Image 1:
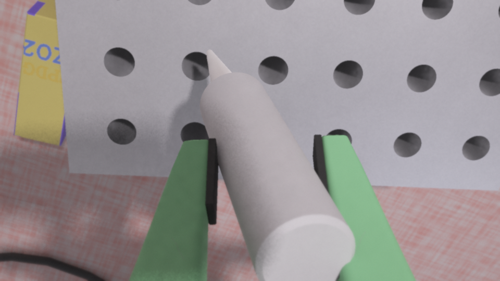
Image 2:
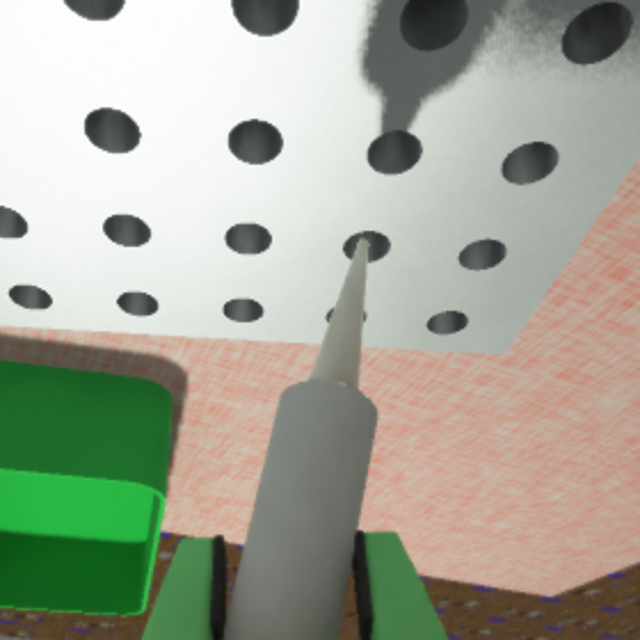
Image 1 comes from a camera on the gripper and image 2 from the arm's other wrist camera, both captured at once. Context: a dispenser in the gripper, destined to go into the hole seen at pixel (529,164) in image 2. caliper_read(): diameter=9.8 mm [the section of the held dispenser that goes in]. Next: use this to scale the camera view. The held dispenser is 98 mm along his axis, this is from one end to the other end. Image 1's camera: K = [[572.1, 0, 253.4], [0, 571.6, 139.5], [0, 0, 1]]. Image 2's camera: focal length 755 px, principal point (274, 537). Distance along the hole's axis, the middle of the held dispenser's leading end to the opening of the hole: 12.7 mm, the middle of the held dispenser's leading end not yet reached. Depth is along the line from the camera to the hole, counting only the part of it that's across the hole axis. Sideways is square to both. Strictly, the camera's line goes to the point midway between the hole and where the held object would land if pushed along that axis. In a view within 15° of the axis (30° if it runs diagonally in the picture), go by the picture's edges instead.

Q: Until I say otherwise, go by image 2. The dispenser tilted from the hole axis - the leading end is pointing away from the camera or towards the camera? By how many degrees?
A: Away, 6°

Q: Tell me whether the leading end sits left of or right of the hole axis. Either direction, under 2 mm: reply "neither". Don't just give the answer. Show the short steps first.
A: Leading end at (363, 242), hole at (529, 164)
Gap along the axis ≈ 12.7 mm
Pushed straight in, it lands at (362, 188)
Its miss has a component of 169.7 px left
Scale that way ≈ 5.45 px/mm
Offset = 169.7 / 5.45 = 31.1 mm
Answer: Left

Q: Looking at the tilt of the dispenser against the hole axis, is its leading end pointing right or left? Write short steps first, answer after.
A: Leading end at (363, 242)
50 mm back along its center line: (314, 475)
If it were straight, that would be at (370, 487)
The difference has a component of 50.5 px left
At about 5.92 px/mm, that's 50.5 / 5.92 = 8.5 mm
Its tail end leans asin(8.5 / 50) = 10° that way, so its leading end points right
Answer: Right
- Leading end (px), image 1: (209, 52)
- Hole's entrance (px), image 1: (119, 62)
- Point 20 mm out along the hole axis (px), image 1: (108, 83)
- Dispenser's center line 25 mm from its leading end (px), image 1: (224, 84)
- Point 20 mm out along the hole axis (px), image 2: (539, 253)
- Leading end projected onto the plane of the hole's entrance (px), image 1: (210, 40)
